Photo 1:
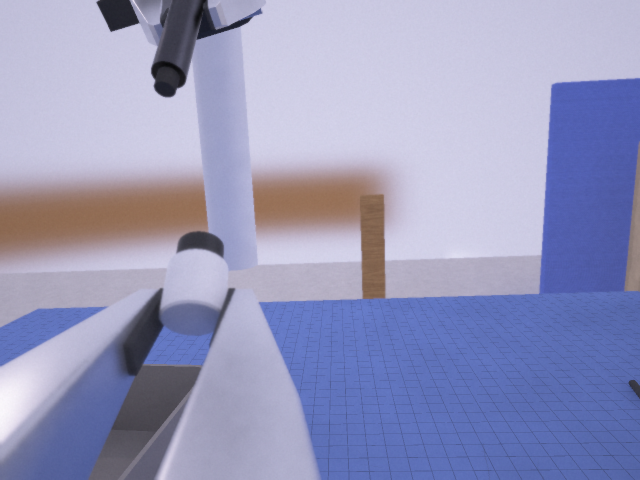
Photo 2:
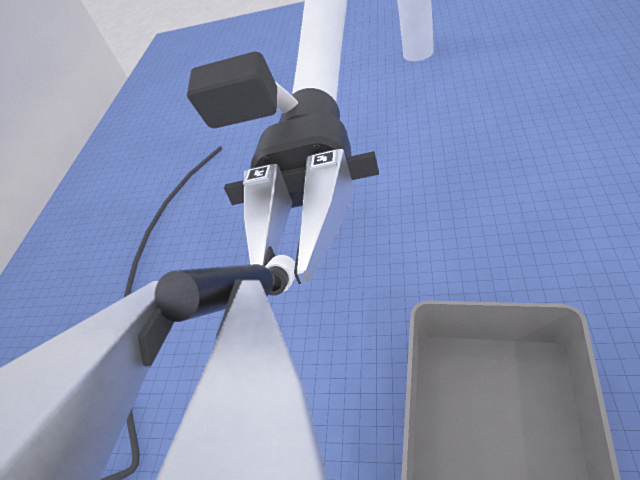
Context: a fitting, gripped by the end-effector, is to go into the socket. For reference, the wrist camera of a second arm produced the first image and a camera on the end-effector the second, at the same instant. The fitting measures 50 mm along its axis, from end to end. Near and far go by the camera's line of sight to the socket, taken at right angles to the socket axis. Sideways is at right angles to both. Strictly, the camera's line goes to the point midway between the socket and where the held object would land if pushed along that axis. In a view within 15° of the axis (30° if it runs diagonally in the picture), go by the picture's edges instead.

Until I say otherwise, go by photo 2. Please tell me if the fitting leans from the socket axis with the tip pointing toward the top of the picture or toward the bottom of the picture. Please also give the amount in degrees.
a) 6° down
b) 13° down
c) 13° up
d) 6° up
b

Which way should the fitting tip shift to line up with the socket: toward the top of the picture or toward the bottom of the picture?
down

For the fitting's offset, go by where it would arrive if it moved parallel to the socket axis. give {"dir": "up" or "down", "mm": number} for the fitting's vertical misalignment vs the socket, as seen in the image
{"dir": "up", "mm": 19}

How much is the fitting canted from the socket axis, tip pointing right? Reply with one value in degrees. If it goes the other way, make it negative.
+10

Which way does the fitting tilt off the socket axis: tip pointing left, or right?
right
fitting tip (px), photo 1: (164, 89)
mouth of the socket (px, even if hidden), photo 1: (201, 245)
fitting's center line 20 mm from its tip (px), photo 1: (176, 47)
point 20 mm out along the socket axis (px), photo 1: (207, 197)
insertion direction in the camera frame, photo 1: [0.08, 0.75, -0.65]
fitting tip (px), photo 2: (265, 280)
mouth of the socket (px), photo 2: (272, 283)
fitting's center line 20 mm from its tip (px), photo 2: (237, 285)
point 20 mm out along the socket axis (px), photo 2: (262, 297)
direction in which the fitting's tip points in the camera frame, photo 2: [0.29, -0.01, 0.96]
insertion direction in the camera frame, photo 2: [0.13, -0.23, 0.96]
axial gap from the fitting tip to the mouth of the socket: 55 mm
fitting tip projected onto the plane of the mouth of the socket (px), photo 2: (293, 244)
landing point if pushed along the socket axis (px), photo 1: (132, 204)
